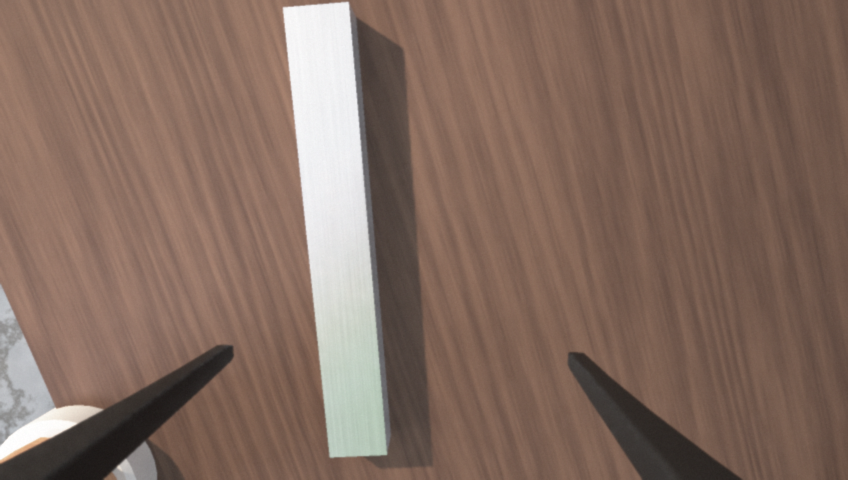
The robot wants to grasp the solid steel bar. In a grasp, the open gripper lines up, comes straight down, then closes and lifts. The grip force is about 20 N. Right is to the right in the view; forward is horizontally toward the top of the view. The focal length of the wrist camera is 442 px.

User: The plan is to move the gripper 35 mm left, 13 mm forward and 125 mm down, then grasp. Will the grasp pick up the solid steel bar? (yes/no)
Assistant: yes

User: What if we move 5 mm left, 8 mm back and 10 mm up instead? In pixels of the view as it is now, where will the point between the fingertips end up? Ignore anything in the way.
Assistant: [376, 403]

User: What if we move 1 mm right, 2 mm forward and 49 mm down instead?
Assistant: [414, 300]

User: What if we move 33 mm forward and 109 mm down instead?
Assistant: [417, 208]

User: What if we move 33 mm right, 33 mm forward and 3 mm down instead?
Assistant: [525, 231]
